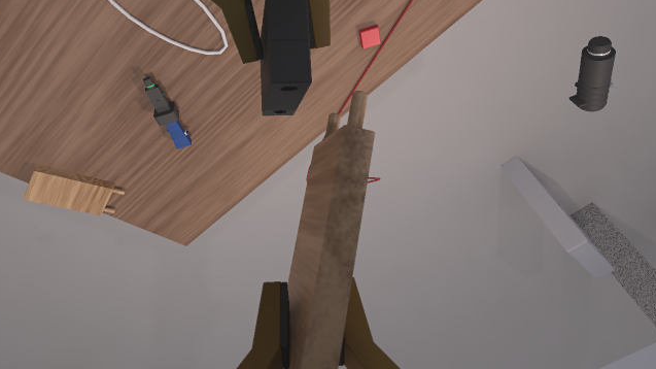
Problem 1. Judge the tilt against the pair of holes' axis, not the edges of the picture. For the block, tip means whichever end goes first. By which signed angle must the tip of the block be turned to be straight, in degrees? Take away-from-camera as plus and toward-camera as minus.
-2°
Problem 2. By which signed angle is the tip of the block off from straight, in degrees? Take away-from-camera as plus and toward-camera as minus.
+2°
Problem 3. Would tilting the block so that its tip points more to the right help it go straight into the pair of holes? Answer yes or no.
no
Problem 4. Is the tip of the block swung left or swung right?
It's swung right.
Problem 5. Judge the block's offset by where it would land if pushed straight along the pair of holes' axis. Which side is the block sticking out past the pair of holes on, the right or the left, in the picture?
right
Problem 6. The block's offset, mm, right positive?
19.5 mm
